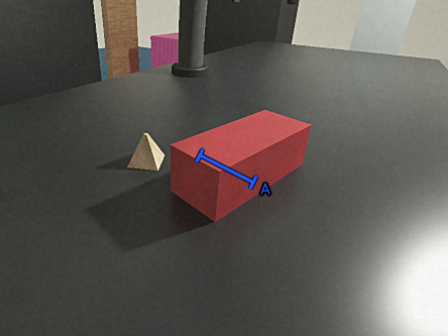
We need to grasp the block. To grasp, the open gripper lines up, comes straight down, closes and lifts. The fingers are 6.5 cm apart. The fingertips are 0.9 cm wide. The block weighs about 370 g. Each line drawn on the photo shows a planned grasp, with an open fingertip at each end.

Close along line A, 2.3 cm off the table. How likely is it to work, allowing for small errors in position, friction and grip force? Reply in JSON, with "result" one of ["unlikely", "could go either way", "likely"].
{"result": "likely"}
